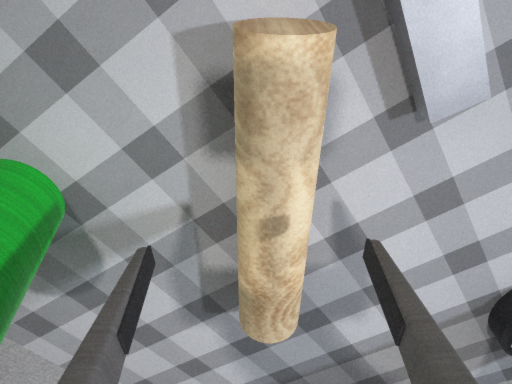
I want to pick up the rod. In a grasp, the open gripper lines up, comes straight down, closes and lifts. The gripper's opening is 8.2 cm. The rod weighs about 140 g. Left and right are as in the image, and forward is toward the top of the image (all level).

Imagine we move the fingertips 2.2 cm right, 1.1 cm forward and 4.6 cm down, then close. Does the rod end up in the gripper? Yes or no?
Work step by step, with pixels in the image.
Open fingertips: (217, 169) and (387, 163)
Their height above the table: 2.4 cm
Way in: clear.
The fingers overlap it by 1.7 cm from their tips.
Width at the pads: 4.0 cm
Once gripped, the pads press on it about 10° from head-on.
Weight: about 140 g
Center of mass: (274, 210), 2.9 cm horizontally from the middle of where it's gripped
The pads can hold that.
Answer: Yes

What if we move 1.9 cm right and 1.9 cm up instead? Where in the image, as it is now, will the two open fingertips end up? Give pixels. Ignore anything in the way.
(197, 292) and (435, 284)

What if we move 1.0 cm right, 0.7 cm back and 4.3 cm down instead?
(195, 203) and (358, 198)

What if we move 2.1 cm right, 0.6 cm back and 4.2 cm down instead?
(216, 202) and (380, 196)

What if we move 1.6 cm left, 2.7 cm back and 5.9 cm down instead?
(155, 214) and (299, 210)
